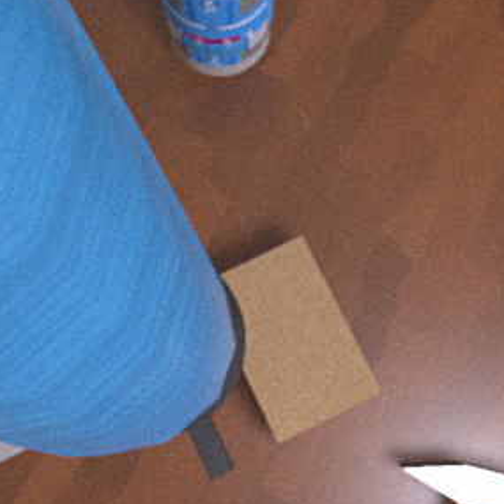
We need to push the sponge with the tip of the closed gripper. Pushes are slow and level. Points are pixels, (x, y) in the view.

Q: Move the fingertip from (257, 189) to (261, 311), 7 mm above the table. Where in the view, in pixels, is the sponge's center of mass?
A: (288, 337)

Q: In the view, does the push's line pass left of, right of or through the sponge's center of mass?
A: Left of it

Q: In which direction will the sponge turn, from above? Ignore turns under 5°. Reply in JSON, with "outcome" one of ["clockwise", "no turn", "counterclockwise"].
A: {"outcome": "counterclockwise"}
